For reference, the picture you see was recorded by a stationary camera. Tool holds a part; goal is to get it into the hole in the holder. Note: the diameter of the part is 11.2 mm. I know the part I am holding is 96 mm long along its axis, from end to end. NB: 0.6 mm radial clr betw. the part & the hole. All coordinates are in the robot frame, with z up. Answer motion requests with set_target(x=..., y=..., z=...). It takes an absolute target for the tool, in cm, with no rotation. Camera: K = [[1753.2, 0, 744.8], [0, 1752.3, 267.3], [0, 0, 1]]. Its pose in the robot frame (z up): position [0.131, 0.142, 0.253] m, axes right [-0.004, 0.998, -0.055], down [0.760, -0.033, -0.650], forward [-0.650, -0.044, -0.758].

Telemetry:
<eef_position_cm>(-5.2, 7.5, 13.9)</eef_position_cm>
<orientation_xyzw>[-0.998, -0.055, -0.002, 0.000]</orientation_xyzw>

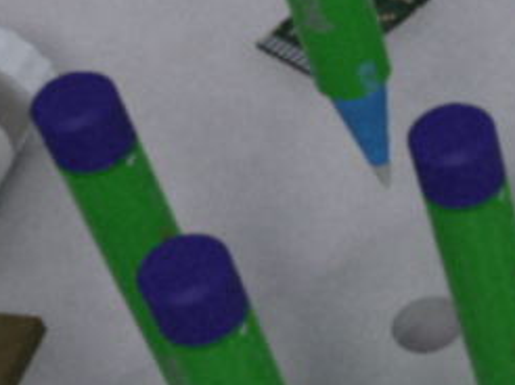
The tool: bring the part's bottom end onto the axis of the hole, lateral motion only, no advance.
set_target(x=-5.2, y=7.5, z=13.9)

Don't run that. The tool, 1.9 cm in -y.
set_target(x=-5.2, y=5.6, z=13.9)
